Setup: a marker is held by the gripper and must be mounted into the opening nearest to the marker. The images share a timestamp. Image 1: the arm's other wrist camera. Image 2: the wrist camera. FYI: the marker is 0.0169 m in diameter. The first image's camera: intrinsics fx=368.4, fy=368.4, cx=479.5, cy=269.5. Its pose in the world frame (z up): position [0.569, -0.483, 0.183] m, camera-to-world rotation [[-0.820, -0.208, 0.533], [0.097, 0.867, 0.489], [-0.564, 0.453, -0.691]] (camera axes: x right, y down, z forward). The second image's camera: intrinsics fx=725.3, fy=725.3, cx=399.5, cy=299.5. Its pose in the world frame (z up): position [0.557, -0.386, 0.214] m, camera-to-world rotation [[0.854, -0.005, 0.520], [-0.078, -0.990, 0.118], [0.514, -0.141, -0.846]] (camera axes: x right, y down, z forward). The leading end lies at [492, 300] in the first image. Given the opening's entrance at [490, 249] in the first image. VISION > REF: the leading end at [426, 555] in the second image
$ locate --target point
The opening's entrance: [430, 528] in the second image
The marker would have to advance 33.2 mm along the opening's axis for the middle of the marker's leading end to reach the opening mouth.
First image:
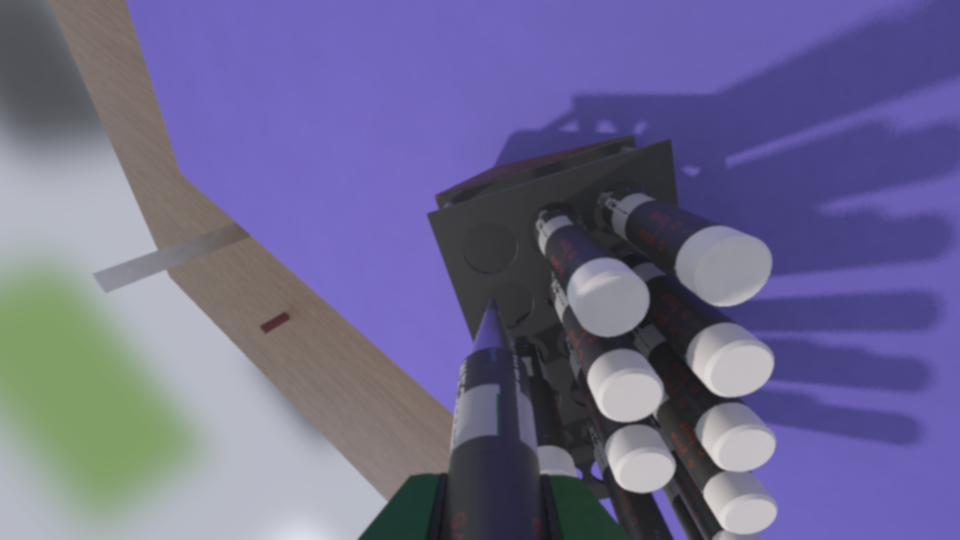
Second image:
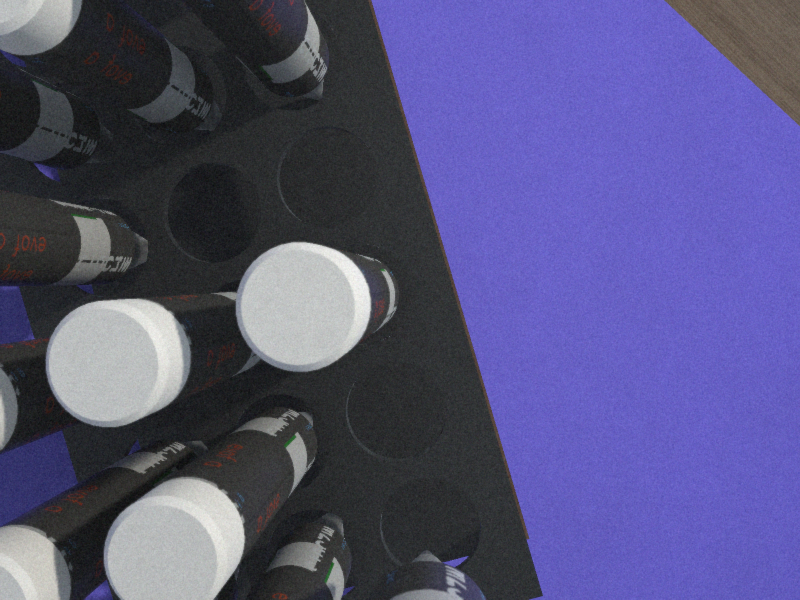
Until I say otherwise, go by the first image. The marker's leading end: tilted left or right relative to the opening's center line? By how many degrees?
Right, 2.5°

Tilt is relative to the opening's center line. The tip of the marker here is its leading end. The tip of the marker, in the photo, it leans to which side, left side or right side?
right
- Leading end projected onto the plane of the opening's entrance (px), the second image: [431, 497]

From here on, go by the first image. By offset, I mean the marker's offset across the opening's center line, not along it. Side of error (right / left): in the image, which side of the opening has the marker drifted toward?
Left

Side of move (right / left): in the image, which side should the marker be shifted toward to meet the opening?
Right
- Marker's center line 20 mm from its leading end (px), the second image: [426, 591]

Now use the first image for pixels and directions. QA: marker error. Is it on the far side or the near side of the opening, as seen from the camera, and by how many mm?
Far side, 6.7 mm

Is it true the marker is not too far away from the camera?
No
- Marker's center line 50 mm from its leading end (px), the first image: [493, 429]
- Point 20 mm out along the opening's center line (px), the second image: [427, 563]
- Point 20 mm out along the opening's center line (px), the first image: [492, 266]

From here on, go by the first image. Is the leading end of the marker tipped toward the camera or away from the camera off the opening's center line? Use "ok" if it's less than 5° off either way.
Toward

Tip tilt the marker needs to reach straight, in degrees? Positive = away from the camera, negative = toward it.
+6.1°
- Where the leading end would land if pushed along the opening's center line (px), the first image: [489, 264]
